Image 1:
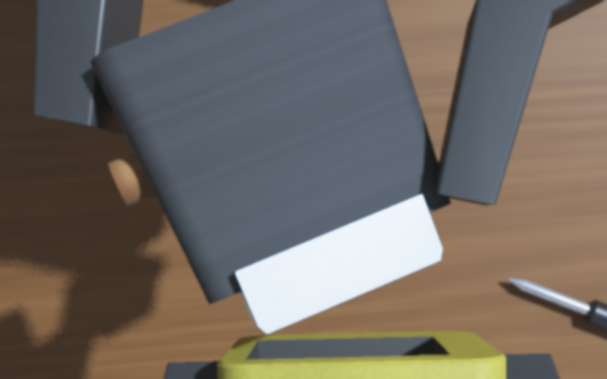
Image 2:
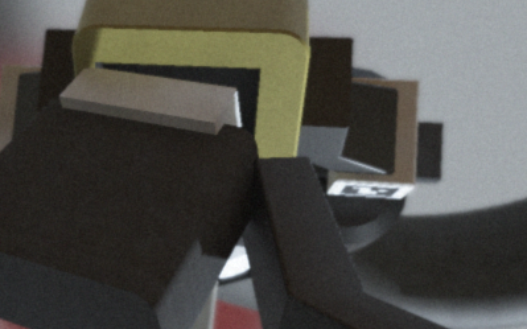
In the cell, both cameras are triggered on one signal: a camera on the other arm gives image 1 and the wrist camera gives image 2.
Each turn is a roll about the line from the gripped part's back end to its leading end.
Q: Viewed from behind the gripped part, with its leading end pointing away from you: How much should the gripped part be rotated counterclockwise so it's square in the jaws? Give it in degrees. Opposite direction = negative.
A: -14

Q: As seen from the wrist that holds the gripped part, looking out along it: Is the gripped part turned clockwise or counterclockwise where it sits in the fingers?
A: counterclockwise

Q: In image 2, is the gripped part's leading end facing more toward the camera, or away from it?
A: away

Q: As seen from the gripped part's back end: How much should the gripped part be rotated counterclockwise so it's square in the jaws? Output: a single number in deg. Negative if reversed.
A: -14

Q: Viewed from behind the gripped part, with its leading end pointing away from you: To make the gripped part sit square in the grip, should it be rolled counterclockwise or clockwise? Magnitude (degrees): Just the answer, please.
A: 14° clockwise
